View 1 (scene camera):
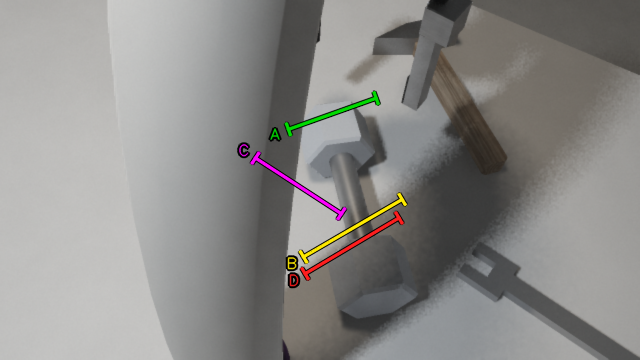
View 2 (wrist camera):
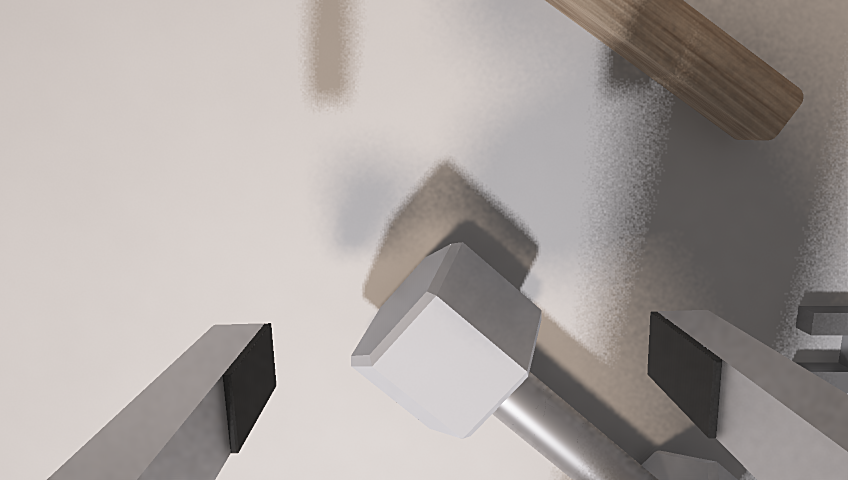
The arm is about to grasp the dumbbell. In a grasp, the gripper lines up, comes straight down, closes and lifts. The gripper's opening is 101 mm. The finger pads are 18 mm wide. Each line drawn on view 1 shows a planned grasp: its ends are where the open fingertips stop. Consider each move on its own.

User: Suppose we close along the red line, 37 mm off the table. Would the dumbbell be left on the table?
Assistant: Yes

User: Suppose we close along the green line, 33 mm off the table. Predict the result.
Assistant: It slips out of the fingers as they lift.

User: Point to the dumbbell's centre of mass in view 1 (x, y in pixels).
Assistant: [352, 203]
